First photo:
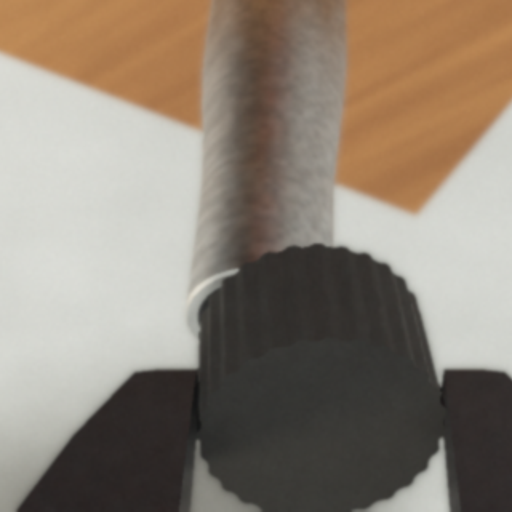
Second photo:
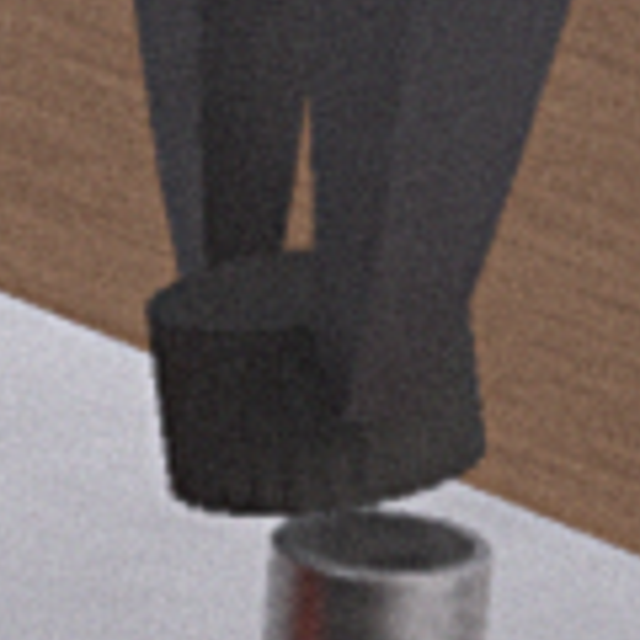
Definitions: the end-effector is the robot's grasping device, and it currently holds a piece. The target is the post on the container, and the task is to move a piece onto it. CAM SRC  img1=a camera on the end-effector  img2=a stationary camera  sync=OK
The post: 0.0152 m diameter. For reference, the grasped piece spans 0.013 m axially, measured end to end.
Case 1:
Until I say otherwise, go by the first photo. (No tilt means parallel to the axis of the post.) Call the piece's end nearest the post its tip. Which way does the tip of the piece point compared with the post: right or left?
Left
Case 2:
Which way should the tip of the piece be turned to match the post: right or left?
Right
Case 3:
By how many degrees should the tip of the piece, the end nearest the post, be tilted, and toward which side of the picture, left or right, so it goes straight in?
5° to the right
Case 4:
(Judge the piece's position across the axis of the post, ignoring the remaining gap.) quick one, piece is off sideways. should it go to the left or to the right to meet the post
to the left
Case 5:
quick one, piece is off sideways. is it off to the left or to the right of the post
to the right
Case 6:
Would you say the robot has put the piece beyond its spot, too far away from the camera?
No
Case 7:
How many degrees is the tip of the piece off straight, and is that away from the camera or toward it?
10°, away from the camera
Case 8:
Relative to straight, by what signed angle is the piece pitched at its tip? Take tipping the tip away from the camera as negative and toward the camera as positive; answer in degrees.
-10°
